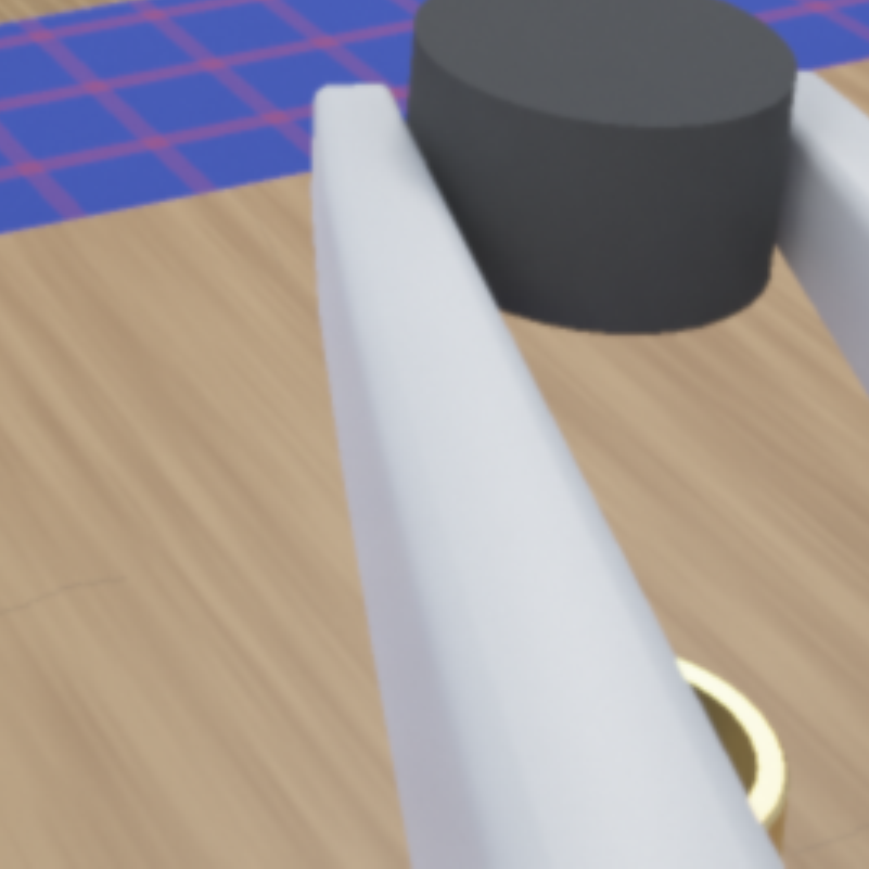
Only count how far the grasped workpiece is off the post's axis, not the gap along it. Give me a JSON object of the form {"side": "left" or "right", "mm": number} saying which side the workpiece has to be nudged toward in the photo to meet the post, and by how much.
{"side": "right", "mm": 5}
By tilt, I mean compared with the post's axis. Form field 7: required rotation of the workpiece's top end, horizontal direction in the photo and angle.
Left, 2°
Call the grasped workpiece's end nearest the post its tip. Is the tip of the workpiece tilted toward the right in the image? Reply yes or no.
no
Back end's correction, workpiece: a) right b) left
b
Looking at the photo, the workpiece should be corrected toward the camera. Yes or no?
Yes
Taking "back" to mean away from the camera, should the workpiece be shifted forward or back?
forward
